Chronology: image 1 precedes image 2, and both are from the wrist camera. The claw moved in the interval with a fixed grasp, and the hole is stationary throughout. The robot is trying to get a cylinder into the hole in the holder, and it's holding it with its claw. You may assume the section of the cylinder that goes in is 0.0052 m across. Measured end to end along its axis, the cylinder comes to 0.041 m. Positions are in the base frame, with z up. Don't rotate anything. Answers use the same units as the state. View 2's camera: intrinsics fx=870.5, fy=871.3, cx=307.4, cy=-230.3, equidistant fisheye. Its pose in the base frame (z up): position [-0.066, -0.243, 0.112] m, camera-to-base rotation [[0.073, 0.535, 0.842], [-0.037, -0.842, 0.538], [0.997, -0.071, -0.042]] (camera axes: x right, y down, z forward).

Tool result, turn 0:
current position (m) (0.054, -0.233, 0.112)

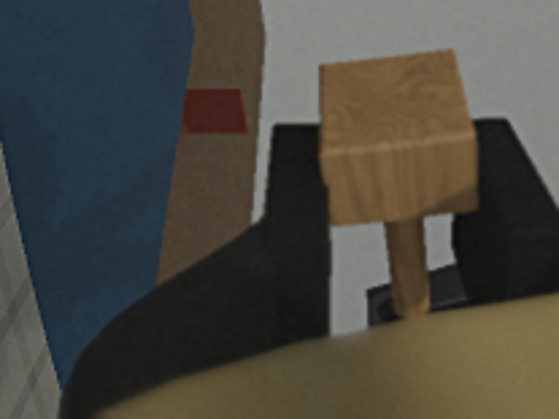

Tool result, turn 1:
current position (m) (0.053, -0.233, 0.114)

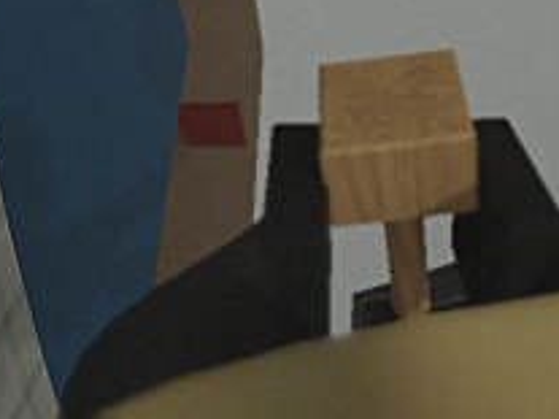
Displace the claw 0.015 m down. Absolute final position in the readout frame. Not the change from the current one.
(0.053, -0.233, 0.099)
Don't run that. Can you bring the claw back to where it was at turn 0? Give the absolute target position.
(0.054, -0.233, 0.112)
